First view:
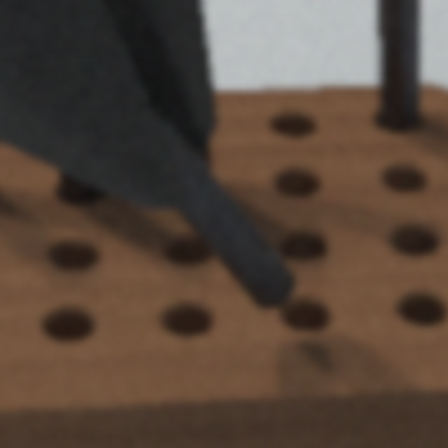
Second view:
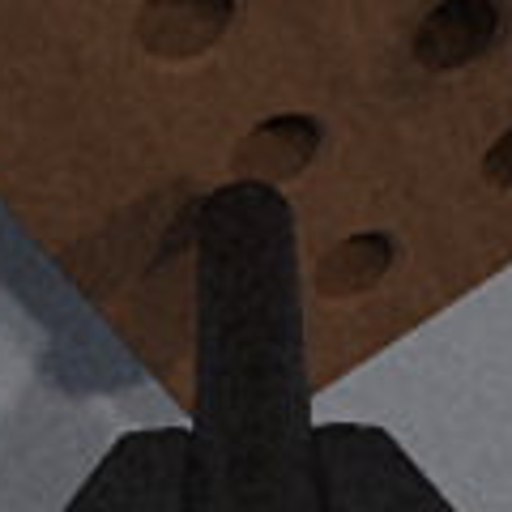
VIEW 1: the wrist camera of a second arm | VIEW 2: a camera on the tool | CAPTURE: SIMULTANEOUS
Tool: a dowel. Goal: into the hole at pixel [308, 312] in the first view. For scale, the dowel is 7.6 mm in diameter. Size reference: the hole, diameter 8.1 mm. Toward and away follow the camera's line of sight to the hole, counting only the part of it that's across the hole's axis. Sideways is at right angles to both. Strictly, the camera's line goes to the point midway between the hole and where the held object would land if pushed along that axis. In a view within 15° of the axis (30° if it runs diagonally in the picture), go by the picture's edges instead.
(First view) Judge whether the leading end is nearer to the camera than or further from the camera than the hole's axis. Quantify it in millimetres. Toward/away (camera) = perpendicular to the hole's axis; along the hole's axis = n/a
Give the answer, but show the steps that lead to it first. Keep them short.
The first view: leading end at (277, 293), hole at (308, 312)
The second view: leading end at (246, 218), hole at (279, 157)
Let g be the gap along the axis, d the offset away from the first view's camera, and s the offset to the right in the first view
s ≈ -4.6 mm
In the first view it looks 3.1 mm out along the axis: 0.79 g + 0.61 d + 0.01 s = 3.1
In the second view it looks -4.8 mm across the axis (right is positive): 1.0 d + 0.01 s = -4.8
Solving: g = 7.7 mm, d = -4.8 mm
Final answer: 4.8 mm nearer
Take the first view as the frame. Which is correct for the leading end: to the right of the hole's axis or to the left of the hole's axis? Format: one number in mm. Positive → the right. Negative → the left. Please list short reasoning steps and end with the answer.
Leading end at (277, 293), hole at (308, 312)
Gap along the axis ≈ 7.6 mm
Pushed straight in, it lands at (279, 332)
Its miss has a component of 29.5 px to the left
Scale that way ≈ 6.42 px/mm
Offset = 29.5 / 6.42 = 4.6 mm
Final answer: -4.6
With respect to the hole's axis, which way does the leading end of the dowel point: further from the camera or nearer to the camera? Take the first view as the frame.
further
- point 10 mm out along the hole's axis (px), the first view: (306, 261)
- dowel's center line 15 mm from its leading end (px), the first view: (229, 235)
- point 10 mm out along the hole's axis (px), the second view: (328, 237)
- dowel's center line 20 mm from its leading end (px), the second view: (250, 346)
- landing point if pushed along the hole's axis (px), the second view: (211, 157)
